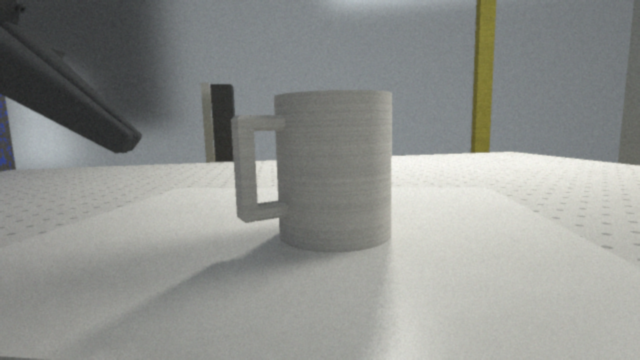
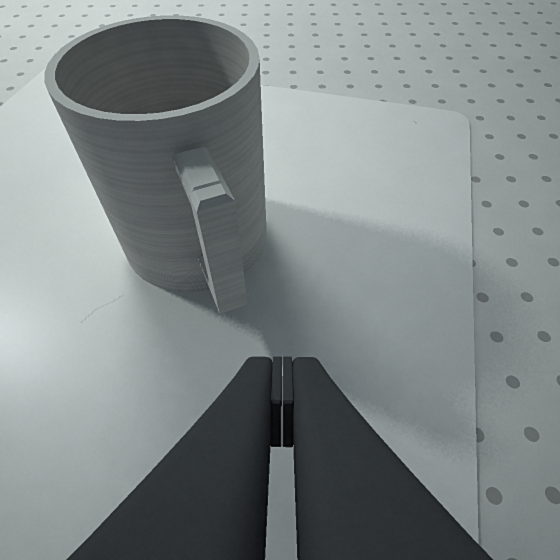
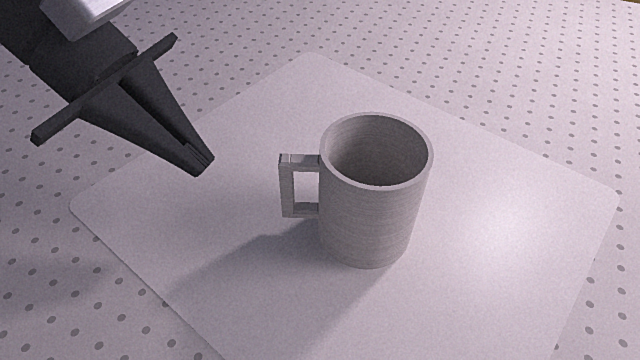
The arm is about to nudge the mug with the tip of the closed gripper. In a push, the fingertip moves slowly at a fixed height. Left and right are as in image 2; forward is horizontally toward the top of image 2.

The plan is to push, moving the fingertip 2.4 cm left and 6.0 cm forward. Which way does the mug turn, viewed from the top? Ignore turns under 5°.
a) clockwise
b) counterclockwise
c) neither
c

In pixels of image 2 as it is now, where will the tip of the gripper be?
(210, 208)

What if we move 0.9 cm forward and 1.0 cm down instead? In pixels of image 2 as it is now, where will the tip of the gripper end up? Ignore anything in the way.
(282, 360)

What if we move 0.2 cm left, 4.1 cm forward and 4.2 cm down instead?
(276, 321)

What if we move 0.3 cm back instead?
(282, 387)
